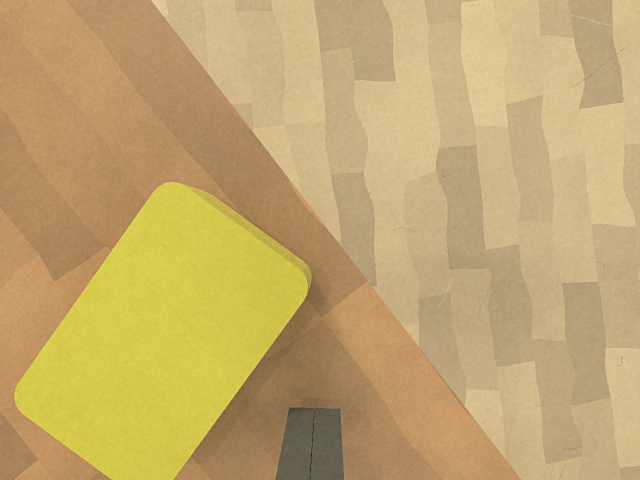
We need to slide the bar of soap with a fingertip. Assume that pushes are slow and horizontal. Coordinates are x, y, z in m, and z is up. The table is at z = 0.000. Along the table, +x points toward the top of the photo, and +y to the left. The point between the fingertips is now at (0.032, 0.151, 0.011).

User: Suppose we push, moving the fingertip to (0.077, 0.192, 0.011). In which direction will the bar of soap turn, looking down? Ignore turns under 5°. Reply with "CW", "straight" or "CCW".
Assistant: CCW

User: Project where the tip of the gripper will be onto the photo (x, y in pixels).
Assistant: (200, 306)

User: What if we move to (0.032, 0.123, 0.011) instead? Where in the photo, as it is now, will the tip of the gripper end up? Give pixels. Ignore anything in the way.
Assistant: (392, 433)

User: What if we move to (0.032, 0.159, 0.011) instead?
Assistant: (292, 430)
